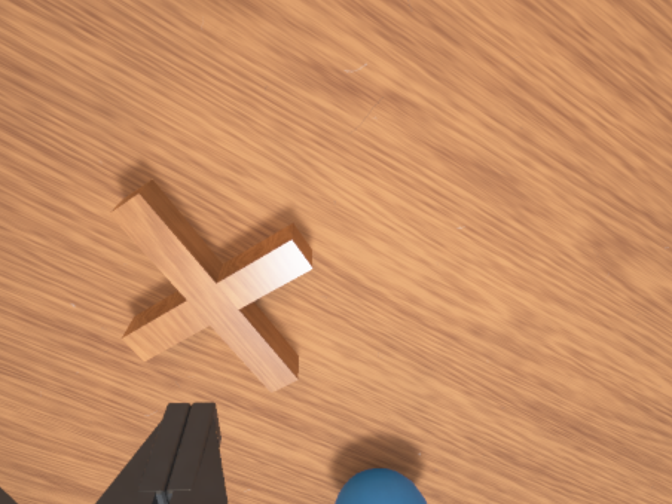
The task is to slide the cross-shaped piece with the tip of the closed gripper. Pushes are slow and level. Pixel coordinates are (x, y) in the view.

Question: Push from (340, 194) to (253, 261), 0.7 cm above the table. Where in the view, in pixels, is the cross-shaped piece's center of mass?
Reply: (216, 294)

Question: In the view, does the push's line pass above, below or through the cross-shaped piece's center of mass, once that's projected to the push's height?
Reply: Through it

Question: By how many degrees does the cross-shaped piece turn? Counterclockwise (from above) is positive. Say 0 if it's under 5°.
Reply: 0
